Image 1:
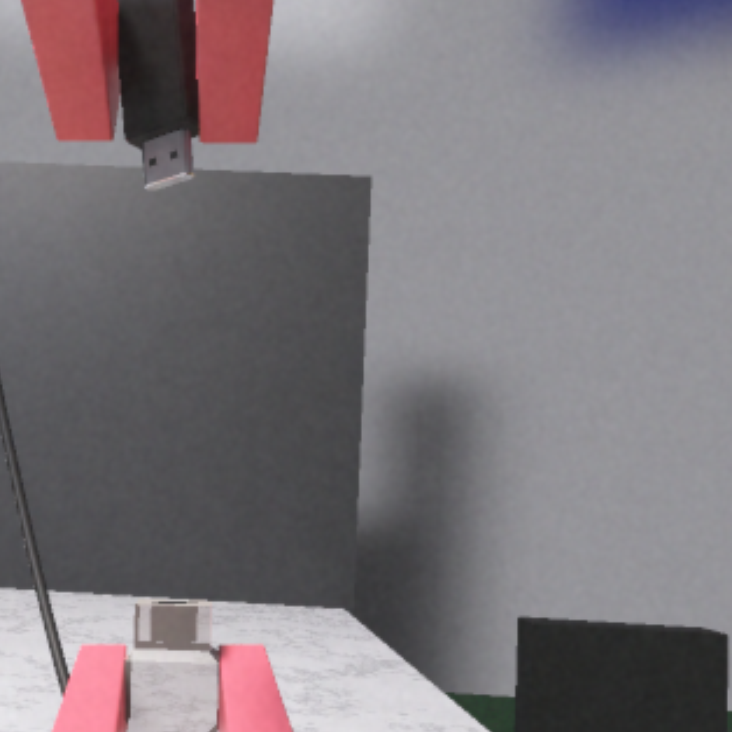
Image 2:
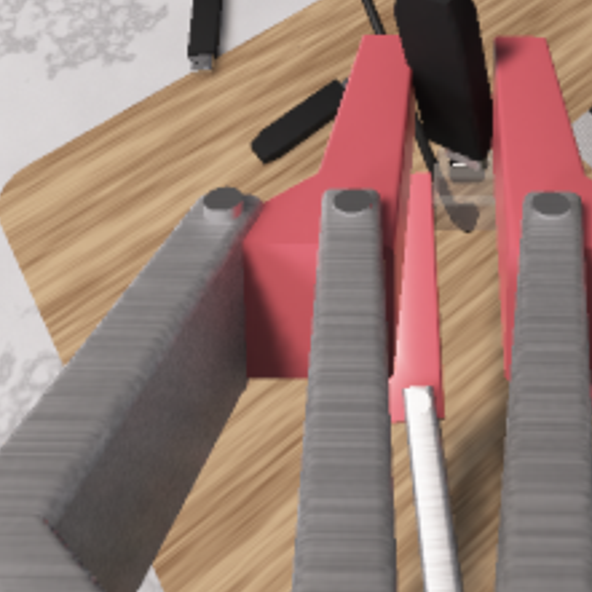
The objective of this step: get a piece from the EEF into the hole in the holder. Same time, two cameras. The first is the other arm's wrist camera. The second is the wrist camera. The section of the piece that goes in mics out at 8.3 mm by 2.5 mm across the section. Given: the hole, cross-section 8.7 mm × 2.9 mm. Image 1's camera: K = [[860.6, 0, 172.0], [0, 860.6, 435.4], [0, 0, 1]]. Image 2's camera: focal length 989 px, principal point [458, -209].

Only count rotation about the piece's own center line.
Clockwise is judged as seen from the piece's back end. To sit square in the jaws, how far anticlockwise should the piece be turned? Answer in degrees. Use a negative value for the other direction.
+27
